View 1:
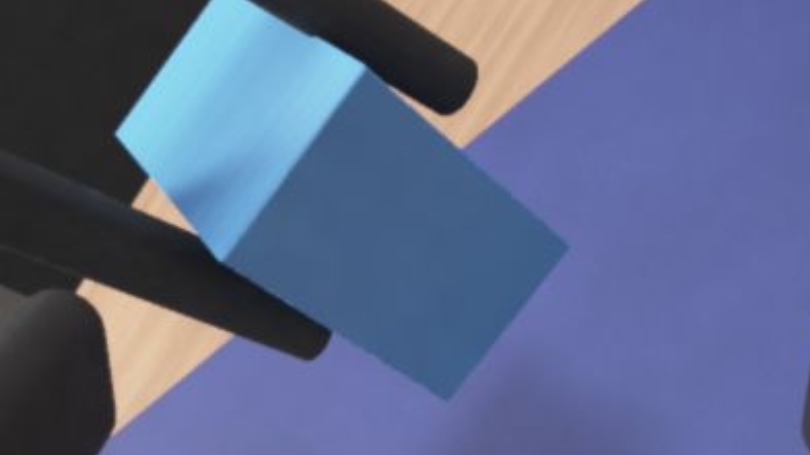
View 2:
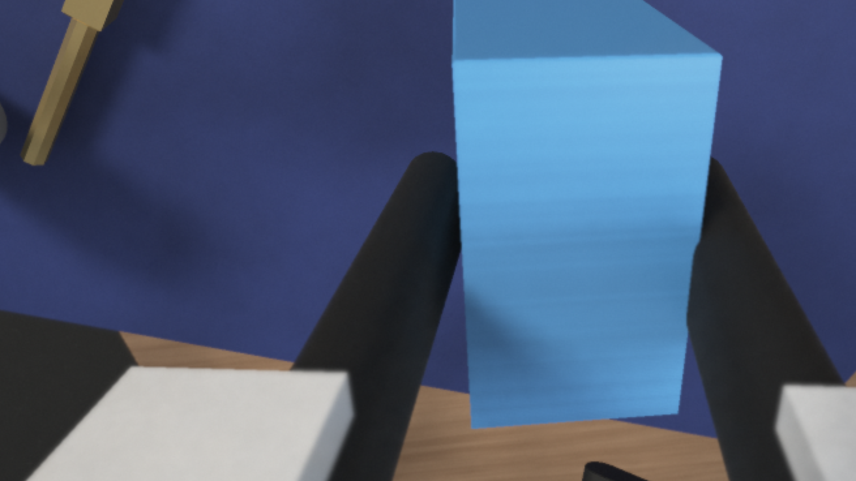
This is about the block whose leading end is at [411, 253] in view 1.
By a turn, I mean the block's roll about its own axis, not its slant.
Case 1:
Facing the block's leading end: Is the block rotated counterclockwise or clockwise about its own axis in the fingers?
clockwise
